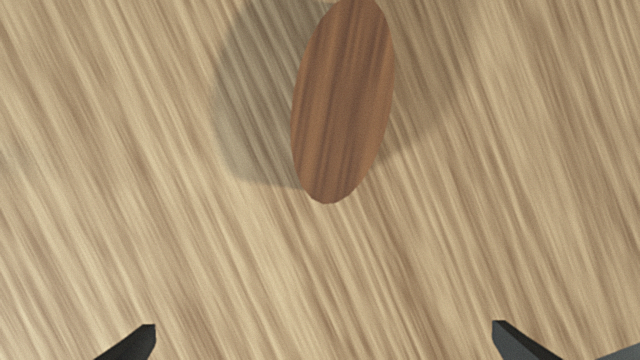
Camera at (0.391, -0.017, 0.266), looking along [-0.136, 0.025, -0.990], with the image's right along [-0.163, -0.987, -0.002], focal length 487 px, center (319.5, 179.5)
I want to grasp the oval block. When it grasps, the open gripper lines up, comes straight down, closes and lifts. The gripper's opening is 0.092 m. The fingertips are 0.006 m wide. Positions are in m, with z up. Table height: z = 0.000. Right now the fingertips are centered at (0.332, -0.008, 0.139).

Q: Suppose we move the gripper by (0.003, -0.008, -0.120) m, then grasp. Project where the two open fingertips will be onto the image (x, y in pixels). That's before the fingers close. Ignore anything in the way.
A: (247, 221) and (426, 218)

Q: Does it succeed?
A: No.

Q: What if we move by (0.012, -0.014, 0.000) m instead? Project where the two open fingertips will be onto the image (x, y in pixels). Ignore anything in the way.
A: (197, 282) and (538, 278)

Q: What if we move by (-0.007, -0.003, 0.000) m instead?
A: (169, 353) and (503, 350)

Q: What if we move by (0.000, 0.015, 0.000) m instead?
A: (100, 340) and (435, 336)
